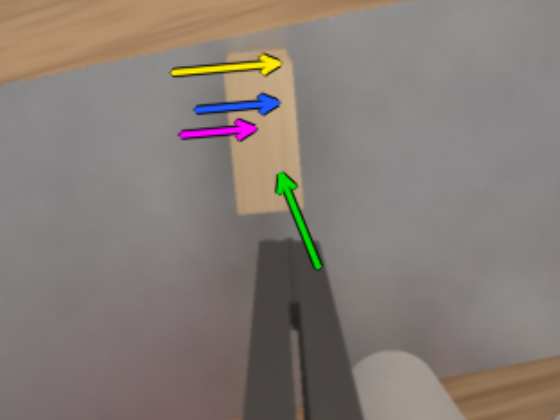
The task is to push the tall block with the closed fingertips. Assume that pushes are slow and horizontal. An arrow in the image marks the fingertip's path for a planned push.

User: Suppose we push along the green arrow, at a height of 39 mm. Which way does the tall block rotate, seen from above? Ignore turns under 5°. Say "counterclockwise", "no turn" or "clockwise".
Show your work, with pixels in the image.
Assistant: The push goes from (318, 266) to (281, 175).
In the image, it goes mostly up.
The center of mass is at (263, 125).
The push's line passes through the center of mass.
Pushing up, through the center of mass, slides it with almost no turn.
Answer: no turn
